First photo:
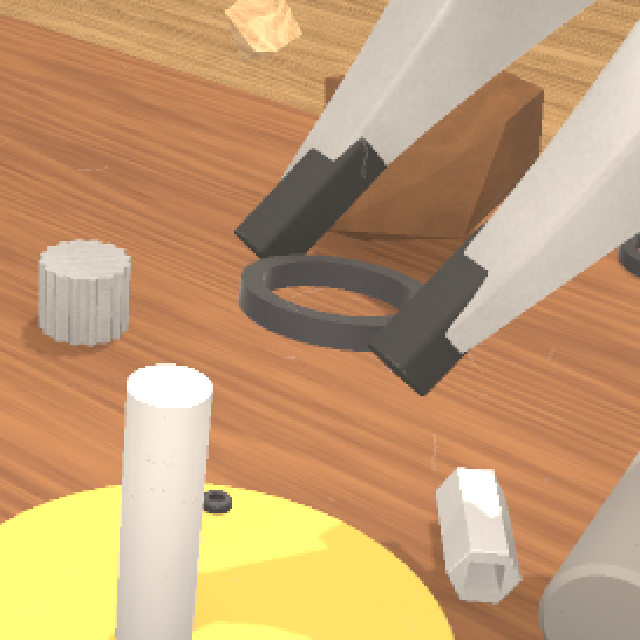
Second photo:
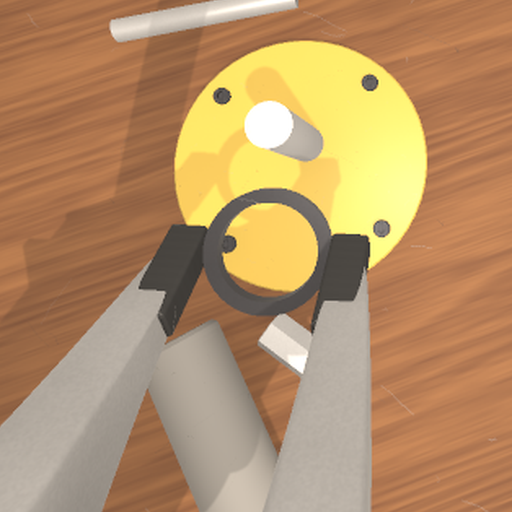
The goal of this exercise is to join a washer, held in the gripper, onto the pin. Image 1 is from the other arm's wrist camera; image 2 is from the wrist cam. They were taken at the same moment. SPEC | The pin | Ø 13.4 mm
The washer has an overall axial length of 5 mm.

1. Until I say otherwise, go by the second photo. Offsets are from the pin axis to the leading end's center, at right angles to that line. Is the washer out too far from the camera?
No

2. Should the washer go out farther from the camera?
Yes

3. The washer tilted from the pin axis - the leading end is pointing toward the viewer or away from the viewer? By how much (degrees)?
4° away

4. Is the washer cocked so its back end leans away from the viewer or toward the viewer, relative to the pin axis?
Toward

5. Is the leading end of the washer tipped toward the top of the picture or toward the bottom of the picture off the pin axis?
Up

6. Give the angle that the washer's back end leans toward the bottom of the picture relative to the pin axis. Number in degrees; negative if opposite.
6
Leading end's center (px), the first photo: (334, 313)
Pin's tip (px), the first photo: (169, 385)
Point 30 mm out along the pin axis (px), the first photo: (181, 207)
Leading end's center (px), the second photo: (271, 248)
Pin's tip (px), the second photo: (268, 124)
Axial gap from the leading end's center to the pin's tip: 3.5 mm
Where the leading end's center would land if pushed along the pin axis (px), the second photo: (275, 247)
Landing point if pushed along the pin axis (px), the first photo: (331, 332)
